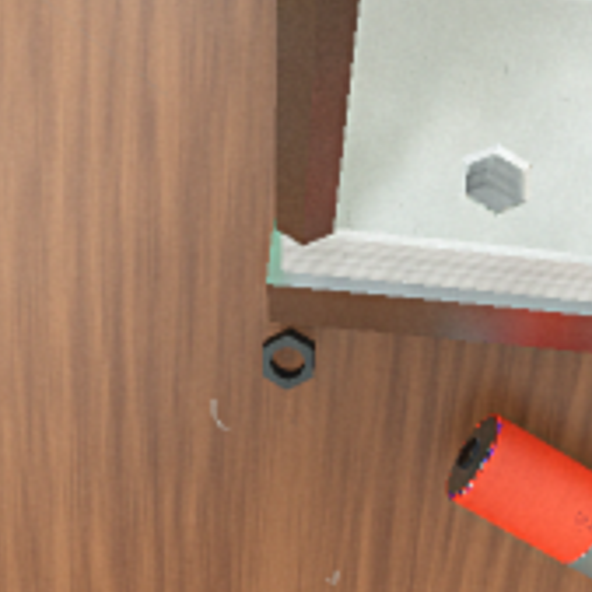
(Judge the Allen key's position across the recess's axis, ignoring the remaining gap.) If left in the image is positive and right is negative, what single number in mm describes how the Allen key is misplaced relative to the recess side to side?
+25.7 mm
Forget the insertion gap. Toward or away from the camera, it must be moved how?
Away from the camera
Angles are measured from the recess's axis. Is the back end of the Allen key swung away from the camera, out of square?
Yes
